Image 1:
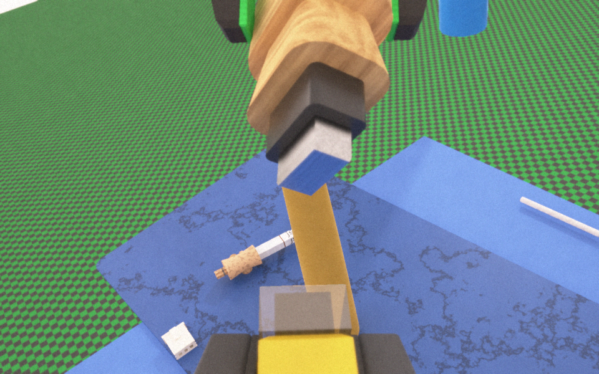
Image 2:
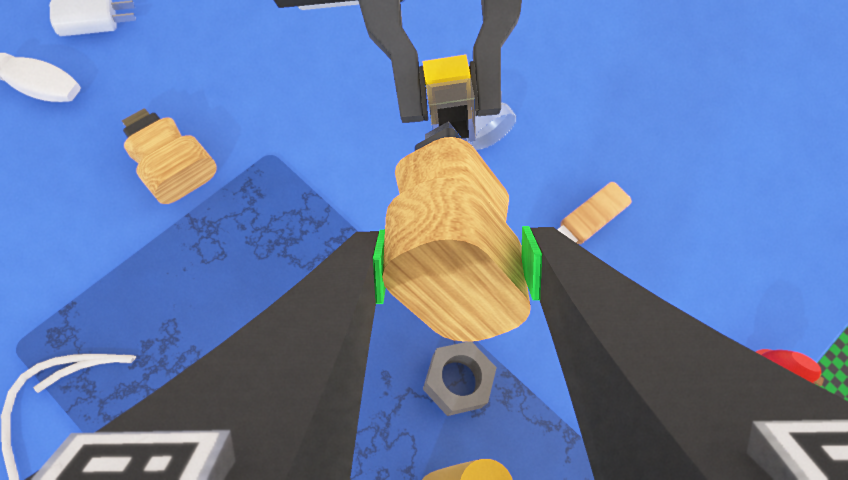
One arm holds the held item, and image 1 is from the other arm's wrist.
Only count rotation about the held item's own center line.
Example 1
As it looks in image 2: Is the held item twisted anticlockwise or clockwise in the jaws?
Anticlockwise
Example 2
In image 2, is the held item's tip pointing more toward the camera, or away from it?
Away
